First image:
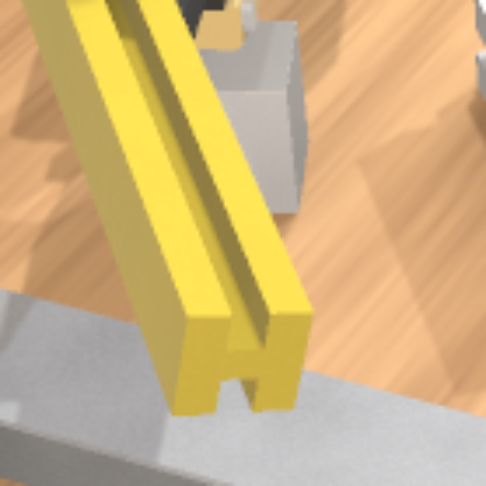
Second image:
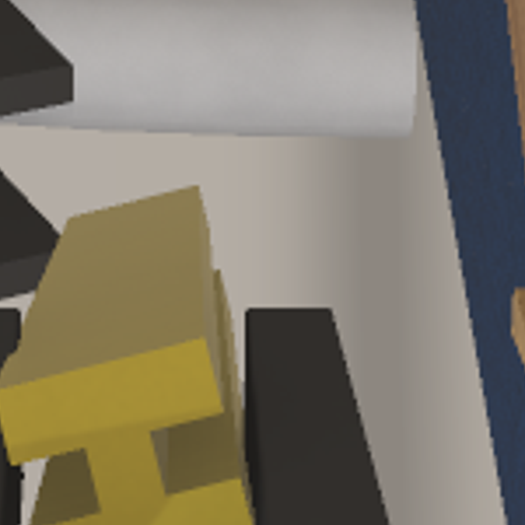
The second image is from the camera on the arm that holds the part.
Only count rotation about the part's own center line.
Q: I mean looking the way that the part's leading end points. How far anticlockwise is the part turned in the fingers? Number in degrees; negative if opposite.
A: +14
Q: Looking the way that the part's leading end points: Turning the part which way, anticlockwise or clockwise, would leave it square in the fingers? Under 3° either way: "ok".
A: Clockwise
